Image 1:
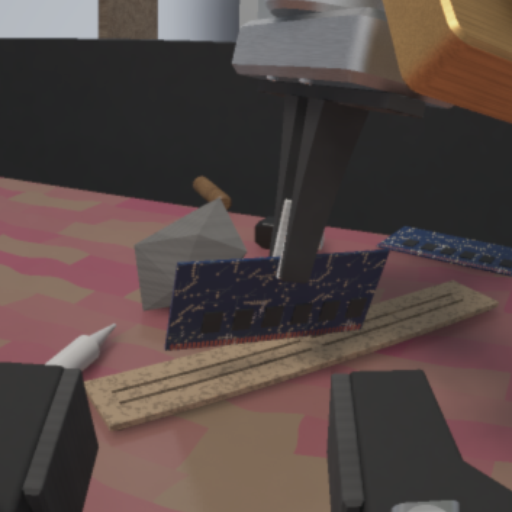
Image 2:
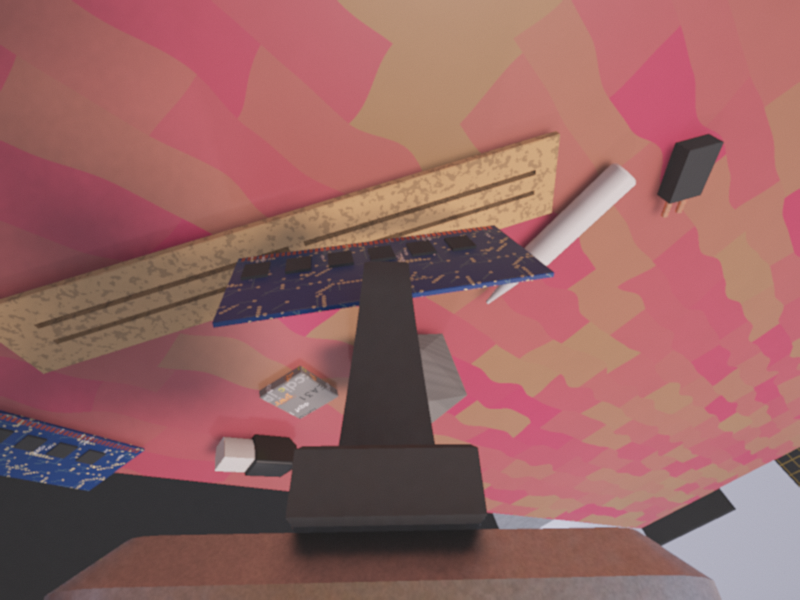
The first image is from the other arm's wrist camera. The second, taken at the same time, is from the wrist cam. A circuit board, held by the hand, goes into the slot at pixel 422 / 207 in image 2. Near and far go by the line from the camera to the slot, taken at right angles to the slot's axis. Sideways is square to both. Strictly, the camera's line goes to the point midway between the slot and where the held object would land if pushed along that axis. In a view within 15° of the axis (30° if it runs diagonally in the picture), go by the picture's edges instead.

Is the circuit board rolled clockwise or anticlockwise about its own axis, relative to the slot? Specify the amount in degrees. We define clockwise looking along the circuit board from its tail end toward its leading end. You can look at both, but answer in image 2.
Clockwise, 9.5 deg
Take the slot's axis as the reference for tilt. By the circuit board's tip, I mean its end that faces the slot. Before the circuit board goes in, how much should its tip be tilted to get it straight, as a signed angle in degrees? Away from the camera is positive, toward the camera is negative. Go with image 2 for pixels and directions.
-18.4°
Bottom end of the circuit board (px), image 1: (268,339)
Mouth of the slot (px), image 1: (221,375)
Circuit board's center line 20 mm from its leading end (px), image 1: (276,307)
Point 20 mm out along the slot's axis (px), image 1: (220,336)
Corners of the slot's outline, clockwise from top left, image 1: (122,400), (307,348), (310,350), (124,403)
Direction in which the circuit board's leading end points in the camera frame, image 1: [-0.22, 0.84, 0.49]
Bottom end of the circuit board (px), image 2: (371,242)
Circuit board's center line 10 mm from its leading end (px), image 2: (374,251)
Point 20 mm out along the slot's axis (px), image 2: (439,236)
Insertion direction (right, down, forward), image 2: [-0.27, -0.68, 0.69]
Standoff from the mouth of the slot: 11.6 mm
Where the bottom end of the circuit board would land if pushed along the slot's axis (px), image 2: (364,225)
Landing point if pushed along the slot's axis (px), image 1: (267,361)
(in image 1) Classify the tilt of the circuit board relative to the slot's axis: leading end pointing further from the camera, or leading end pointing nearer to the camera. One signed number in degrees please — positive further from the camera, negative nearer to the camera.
+15.3
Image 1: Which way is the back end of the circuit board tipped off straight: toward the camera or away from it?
The back end is tipped toward the camera.
